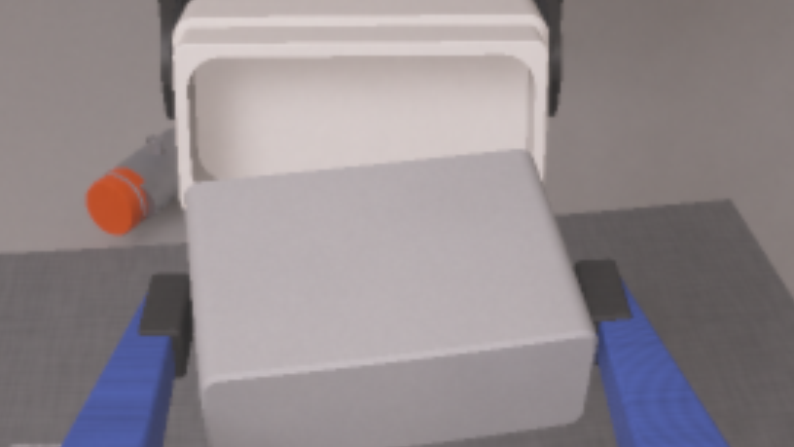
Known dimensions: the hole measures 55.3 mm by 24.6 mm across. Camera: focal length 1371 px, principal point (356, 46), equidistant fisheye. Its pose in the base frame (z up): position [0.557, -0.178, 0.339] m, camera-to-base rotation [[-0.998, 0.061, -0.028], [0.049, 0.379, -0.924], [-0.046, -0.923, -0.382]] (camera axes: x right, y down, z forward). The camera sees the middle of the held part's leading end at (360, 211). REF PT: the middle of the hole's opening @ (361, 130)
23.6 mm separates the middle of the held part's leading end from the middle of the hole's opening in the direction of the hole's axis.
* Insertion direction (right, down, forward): [0.00, -0.26, 0.96]
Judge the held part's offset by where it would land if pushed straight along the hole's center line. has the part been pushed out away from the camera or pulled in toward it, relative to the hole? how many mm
pushed out away from the camera, 4.4 mm
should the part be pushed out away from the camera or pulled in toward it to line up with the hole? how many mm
pulled in toward the camera, 4.4 mm
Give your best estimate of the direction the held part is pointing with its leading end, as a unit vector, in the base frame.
[0.09, -0.96, 0.26]
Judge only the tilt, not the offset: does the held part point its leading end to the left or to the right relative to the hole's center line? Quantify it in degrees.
8° left
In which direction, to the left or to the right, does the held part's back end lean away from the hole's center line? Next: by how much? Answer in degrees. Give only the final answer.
8° right
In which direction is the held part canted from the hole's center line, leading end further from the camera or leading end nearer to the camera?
Nearer
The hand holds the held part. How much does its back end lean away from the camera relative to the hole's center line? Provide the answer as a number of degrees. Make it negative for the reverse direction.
22
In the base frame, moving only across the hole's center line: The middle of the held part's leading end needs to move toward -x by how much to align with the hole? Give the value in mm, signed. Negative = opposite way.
0.3
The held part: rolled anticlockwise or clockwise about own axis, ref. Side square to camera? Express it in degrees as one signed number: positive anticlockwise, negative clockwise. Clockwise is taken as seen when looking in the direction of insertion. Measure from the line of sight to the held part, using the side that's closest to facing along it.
-8
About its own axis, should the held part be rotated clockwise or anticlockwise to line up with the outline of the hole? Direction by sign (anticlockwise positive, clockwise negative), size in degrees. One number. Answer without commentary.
-1
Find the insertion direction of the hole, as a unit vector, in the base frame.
[-0.04, -0.99, -0.13]
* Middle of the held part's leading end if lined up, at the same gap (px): (361, 183)
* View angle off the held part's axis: 45°
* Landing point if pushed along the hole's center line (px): (360, 156)
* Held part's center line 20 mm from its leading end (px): (382, 314)
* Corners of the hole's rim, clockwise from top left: (185, 57), (536, 54), (531, 199), (192, 202)
